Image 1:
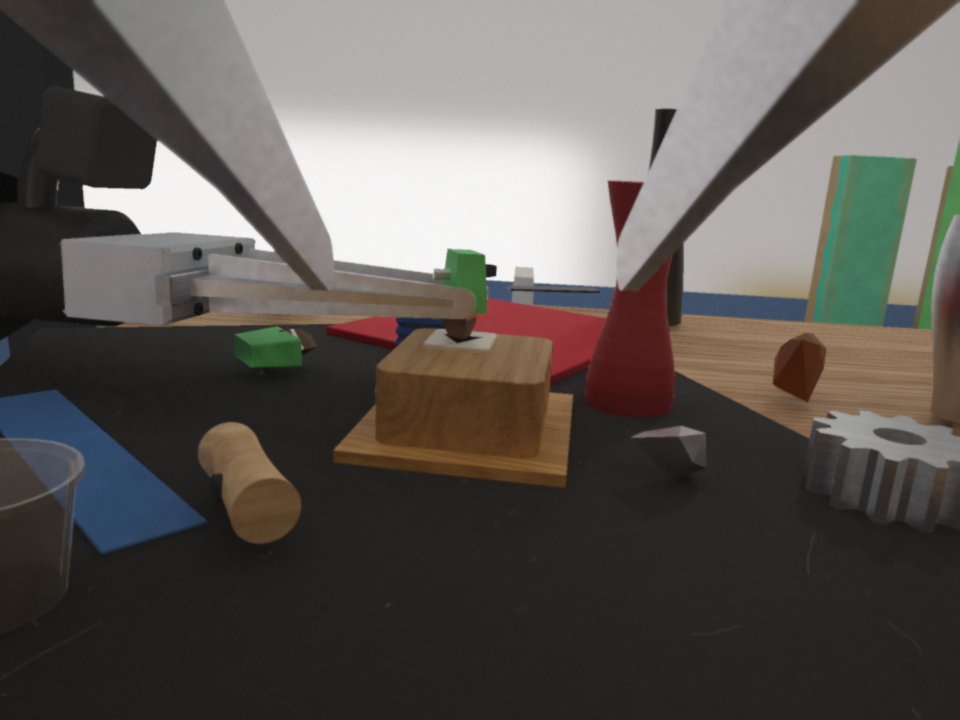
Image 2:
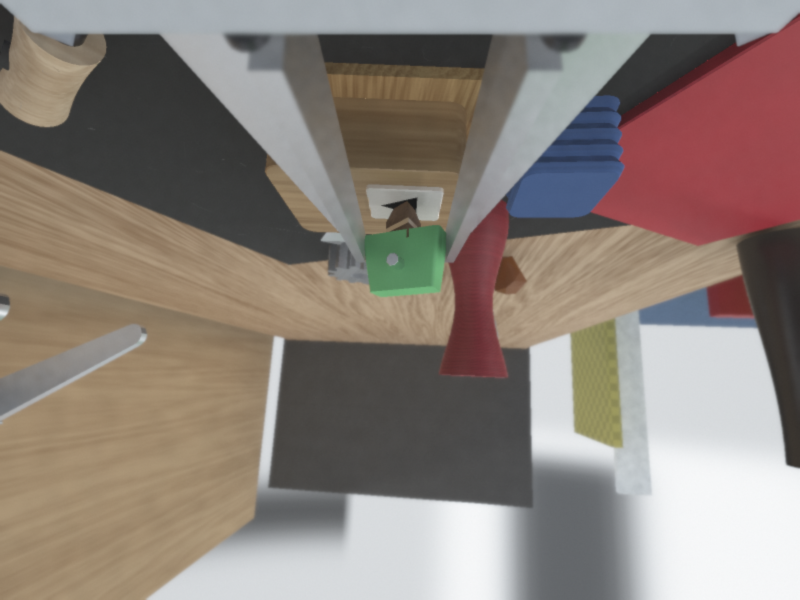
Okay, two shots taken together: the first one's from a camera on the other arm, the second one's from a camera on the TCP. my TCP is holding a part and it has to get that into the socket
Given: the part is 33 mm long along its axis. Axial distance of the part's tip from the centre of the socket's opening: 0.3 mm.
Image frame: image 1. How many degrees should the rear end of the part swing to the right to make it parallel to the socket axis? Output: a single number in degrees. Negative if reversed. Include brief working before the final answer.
Leading end at [460, 337]
30 mm back along its center line: [465, 258]
If it were straight, that would be at [464, 258]
The difference has a component of 0.9 px to the right
At about 2.67 px/mm, that's 0.9 / 2.67 = 0.3 mm
Its rear end leans asin(0.3 / 30) = 1° that way, so its leading end points to the left
Final answer: -1
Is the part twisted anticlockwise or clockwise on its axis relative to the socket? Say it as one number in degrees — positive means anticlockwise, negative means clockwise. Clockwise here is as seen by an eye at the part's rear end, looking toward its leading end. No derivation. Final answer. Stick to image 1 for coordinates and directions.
22
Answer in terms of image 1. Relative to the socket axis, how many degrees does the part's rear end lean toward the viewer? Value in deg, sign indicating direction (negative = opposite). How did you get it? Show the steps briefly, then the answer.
If it were straight, the part would be seen about 77° from end-on
It's seen about 79° from end-on
Its rear end leans 79 - 77 = 2° away from the viewer, so its leading end points toward the viewer
Final answer: -2
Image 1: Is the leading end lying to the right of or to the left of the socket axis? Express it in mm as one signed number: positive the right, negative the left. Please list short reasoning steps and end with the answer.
Leading end at [460, 337], socket at [461, 338]
Gap along the axis ≈ 0.3 mm
Pushed straight in, it lands at [460, 337]
Its miss has a component of 0.9 px to the left
Scale that way ≈ 2.6 px/mm
Offset = 0.9 / 2.6 = 0.3 mm
Final answer: -0.3
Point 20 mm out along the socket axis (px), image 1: [463, 286]
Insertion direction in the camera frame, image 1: [-0.05, 0.96, 0.27]
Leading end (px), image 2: [405, 206]
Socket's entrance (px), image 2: [404, 206]
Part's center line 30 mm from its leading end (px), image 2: [405, 284]
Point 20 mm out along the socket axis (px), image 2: [402, 257]
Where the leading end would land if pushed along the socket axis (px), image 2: [405, 206]
